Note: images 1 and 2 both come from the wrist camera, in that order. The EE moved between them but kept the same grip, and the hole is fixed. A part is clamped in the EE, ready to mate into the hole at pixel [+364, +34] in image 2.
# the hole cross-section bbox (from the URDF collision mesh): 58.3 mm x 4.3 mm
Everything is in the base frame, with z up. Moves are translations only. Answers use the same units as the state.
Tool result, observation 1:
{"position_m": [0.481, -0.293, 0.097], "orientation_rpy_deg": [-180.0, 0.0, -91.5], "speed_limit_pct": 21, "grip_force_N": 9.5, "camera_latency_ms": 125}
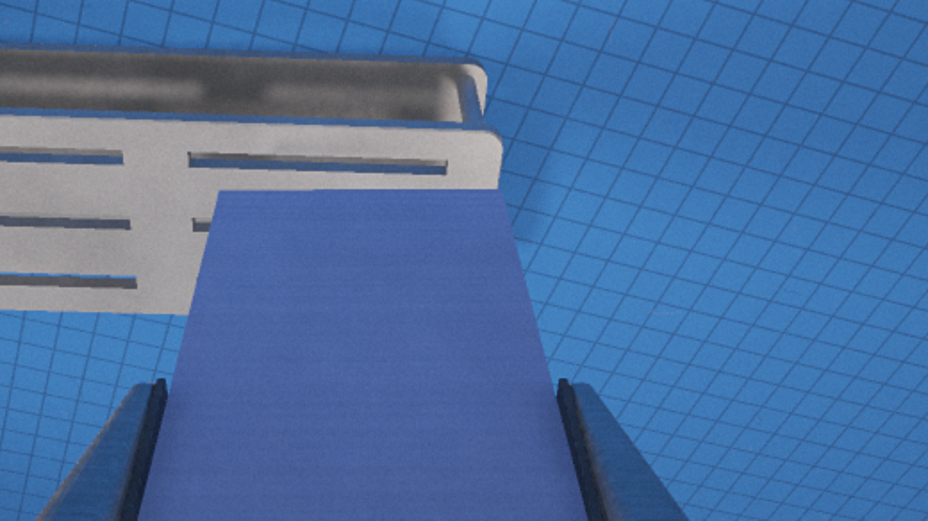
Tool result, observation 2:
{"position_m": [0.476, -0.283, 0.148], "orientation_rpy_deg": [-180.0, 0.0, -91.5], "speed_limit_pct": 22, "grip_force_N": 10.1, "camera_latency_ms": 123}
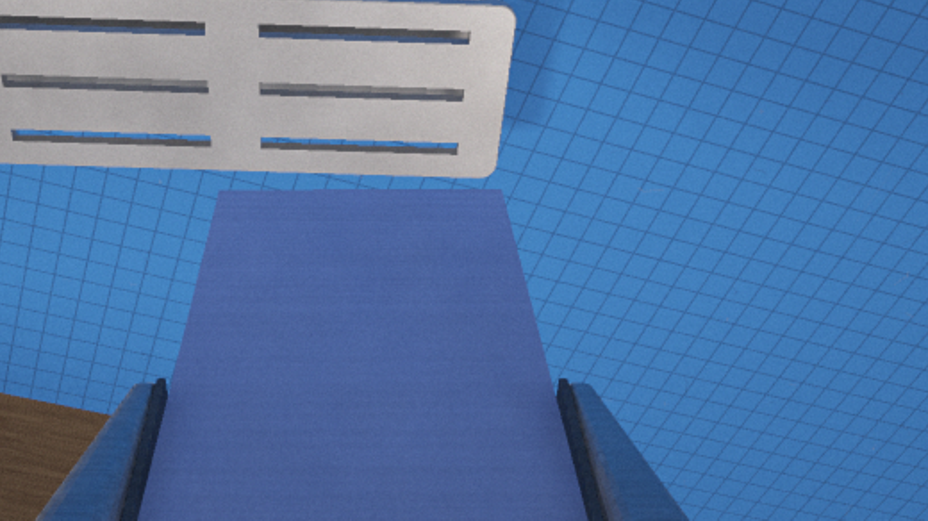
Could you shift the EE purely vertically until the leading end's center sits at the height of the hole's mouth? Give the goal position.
[0.476, -0.283, 0.081]
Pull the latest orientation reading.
[-180.0, 0.0, -91.5]
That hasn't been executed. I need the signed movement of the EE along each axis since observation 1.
[-0.005, 0.010, 0.051]
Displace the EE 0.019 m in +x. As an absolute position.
[0.495, -0.283, 0.148]
